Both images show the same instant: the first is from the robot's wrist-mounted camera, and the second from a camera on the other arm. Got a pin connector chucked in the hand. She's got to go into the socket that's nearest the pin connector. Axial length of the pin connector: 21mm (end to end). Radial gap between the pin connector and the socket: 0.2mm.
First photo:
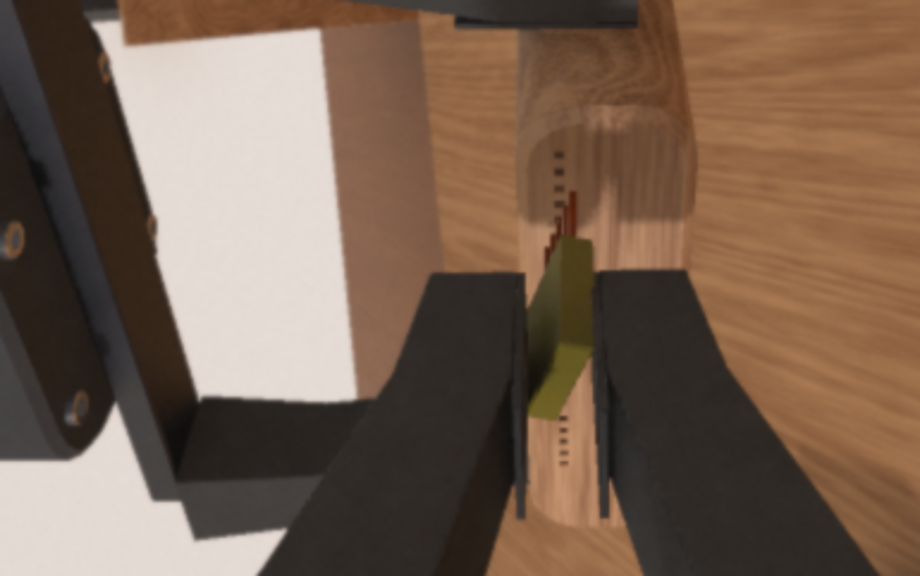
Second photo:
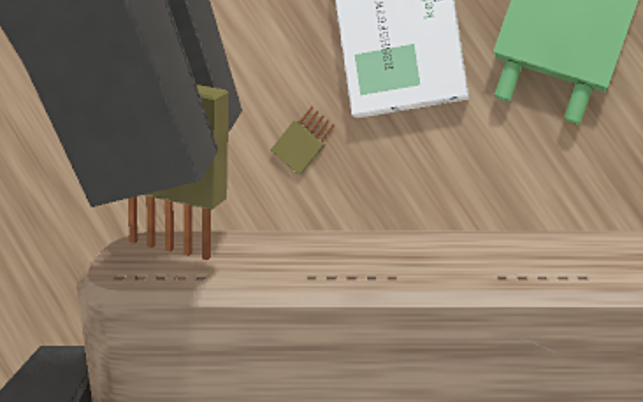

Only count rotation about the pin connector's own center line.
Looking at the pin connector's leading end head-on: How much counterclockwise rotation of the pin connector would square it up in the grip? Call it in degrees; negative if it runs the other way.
-17
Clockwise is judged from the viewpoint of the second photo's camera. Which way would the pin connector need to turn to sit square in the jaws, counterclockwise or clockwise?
counterclockwise
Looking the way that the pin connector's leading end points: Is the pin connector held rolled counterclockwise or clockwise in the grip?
clockwise
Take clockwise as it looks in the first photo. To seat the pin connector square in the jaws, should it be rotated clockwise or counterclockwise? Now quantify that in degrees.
counterclockwise, 17°
